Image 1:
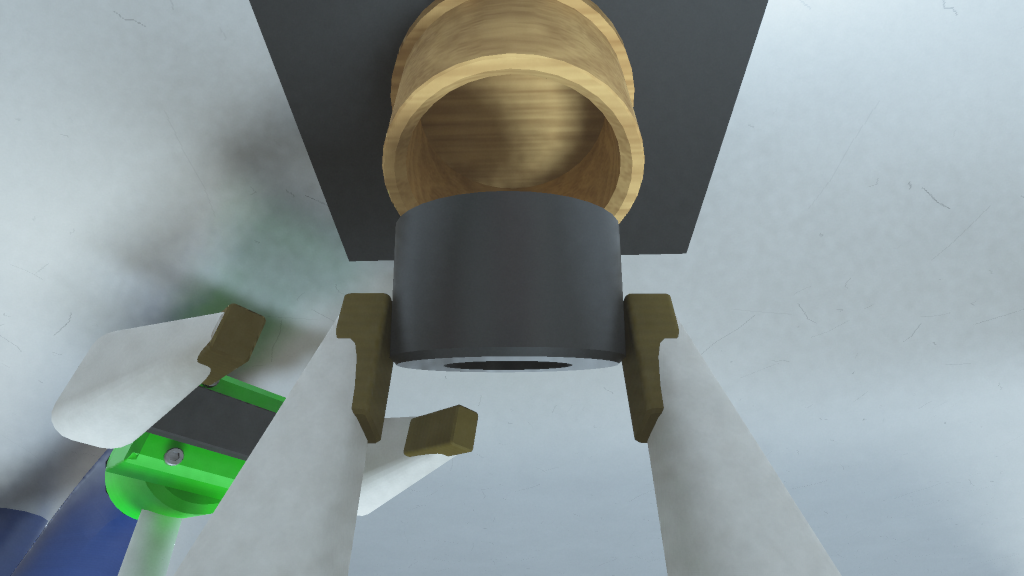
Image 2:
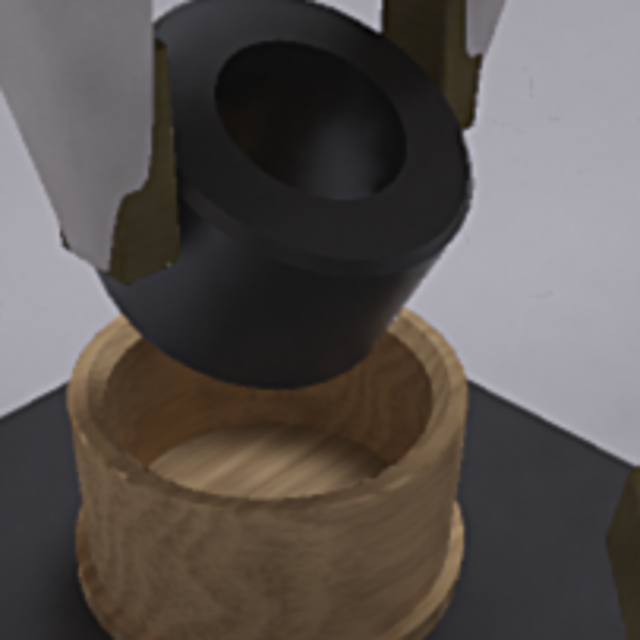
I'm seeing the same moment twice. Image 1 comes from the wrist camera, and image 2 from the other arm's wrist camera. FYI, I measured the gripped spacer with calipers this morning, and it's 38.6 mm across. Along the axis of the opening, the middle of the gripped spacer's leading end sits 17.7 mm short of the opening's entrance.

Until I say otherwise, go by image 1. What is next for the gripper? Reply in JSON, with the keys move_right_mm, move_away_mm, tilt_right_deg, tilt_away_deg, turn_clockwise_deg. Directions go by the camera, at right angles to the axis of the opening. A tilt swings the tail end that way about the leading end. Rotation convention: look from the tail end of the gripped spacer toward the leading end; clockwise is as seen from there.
{"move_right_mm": 1.2, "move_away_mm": 2.5, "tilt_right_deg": 0, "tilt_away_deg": -28, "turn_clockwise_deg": 0}
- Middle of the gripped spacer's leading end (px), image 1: [507, 234]
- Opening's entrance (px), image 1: [513, 182]
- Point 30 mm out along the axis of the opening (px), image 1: [514, 297]
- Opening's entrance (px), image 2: [269, 376]
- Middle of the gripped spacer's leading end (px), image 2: [246, 252]
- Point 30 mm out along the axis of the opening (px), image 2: [267, 160]
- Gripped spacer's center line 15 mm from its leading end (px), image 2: [288, 168]
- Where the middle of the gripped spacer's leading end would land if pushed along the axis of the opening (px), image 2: [249, 371]
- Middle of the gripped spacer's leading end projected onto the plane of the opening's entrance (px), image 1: [507, 172]
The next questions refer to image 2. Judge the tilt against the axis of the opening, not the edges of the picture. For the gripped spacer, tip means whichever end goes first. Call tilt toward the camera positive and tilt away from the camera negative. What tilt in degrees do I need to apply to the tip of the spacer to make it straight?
+21°
